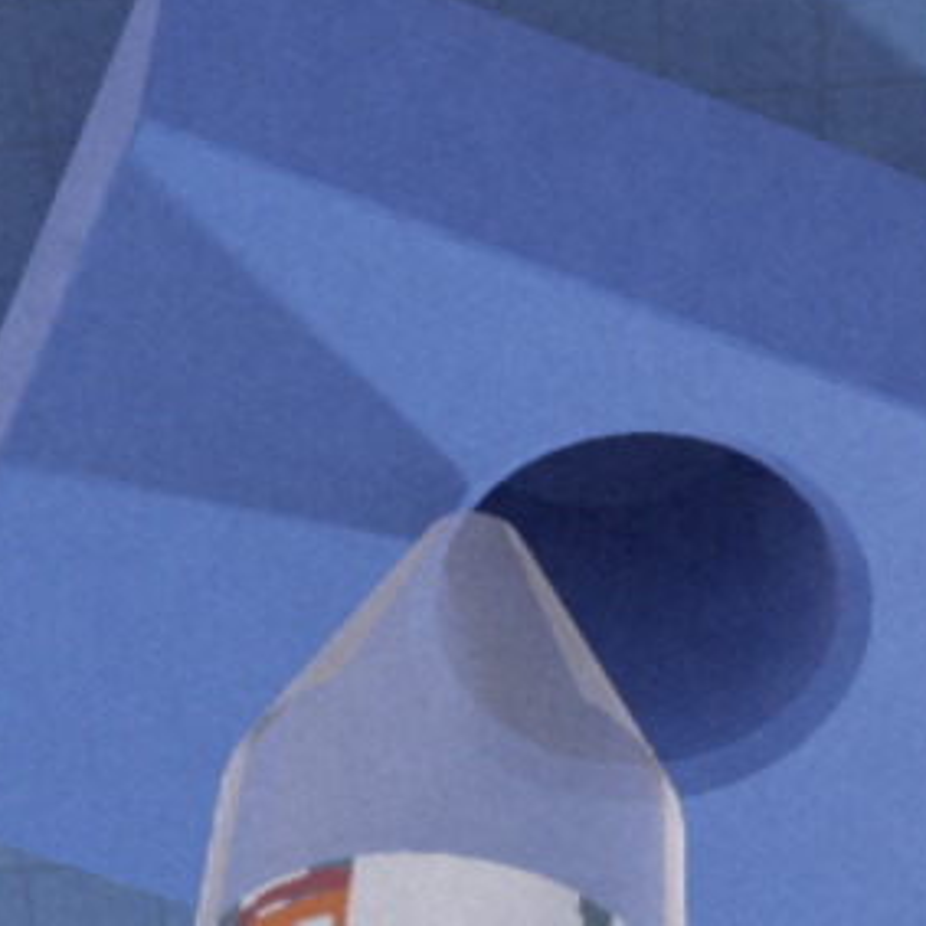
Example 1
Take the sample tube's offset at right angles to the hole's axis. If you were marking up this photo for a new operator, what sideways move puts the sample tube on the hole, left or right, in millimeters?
Right, 8.4 mm
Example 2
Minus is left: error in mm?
-8.4 mm
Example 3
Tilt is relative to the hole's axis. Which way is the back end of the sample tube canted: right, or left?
It's canted left.
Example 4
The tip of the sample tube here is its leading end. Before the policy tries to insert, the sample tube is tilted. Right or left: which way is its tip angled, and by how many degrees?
Right, 6 degrees
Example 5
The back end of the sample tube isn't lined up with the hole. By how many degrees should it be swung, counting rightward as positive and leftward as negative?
+6°
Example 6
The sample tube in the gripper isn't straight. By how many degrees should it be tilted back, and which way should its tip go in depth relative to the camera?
6°, tip away from the camera
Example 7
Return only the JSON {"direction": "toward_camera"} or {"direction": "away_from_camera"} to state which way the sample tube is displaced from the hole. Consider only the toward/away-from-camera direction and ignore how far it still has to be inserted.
{"direction": "toward_camera"}
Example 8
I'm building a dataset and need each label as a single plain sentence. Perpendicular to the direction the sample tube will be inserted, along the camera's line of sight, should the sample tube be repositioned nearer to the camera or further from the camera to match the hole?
It should be repositioned further from the camera.
